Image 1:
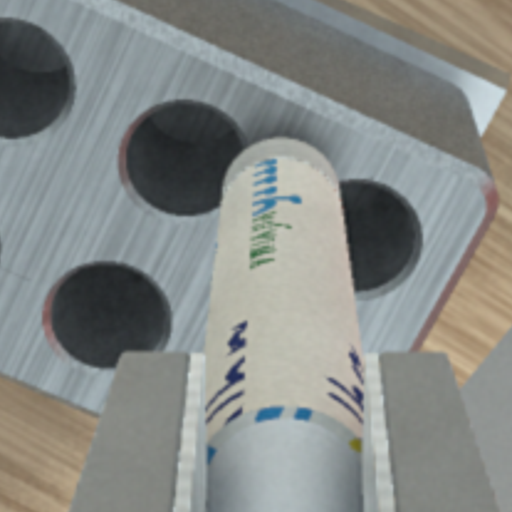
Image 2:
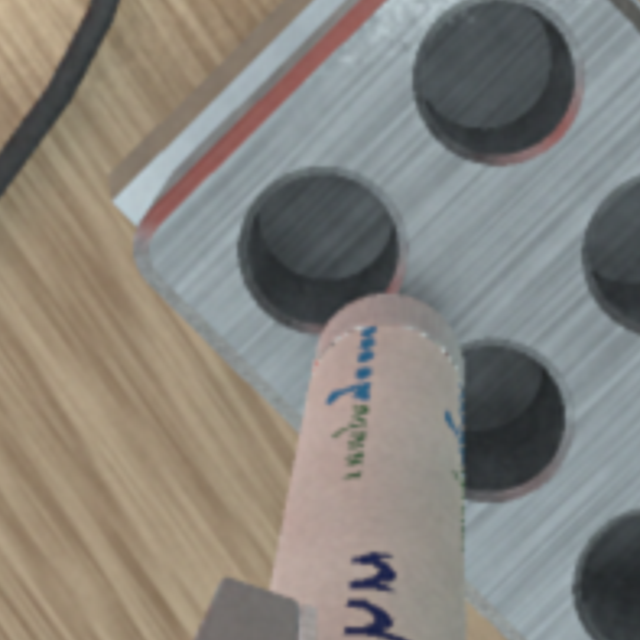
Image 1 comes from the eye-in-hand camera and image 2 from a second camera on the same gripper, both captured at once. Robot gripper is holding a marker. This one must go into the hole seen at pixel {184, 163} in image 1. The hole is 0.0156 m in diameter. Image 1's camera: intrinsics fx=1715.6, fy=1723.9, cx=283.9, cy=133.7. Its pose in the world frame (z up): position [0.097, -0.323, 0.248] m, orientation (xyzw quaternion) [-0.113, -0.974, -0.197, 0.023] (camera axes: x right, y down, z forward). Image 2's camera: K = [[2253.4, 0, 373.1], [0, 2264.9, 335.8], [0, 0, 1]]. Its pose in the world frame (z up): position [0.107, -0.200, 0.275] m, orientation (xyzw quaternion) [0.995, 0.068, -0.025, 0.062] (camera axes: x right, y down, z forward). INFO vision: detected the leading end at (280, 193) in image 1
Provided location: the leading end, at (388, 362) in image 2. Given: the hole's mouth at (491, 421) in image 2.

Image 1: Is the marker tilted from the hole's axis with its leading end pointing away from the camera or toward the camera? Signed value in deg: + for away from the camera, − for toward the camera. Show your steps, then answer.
If it were straight, the marker would be seen about 22° from end-on
It's seen about 15° from end-on
Its rear end leans 22 - 15 = 7° toward the camera, so its leading end points away from the camera
So: 7
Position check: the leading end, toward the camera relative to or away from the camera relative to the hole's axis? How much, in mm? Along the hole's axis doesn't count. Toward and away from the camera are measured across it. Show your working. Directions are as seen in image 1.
Image 1: leading end at (280, 193), hole at (184, 163)
Image 2: leading end at (388, 362), hole at (491, 421)
Let g be the gap along the axis, d the offset away from image 1's camera, and s the offset to the right in image 1
s ≈ 12.6 mm
In image 1 it looks 1.9 mm out along the axis: 0.36 g + 0.93 d - 0.07 s = 1.9
In image 2 it looks -8.5 mm out along the axis: 0.23 g - 0.75 d - 0.62 s = -8.5
Solving: g = 3.0 mm, d = 1.8 mm
So: Away, 1.8 mm
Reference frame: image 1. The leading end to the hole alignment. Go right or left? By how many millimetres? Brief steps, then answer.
Leading end at (280, 193), hole at (184, 163)
Gap along the axis ≈ 3.2 mm
Pushed straight in, it lands at (281, 184)
Its miss has a component of 97.4 px right
Scale that way ≈ 7.71 px/mm
Offset = 97.4 / 7.71 = 12.6 mm
So: Left, 12.6 mm
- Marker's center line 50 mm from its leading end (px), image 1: (282, 324)
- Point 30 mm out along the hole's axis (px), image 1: (170, 258)
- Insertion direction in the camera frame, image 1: [0.00, -0.34, 0.94]
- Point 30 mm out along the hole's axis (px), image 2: (512, 496)
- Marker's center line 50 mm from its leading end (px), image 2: (371, 552)
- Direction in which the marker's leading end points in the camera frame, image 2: [0.03, -0.29, 0.96]
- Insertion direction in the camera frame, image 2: [-0.01, -0.19, 0.98]
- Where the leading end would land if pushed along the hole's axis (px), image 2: (388, 356)
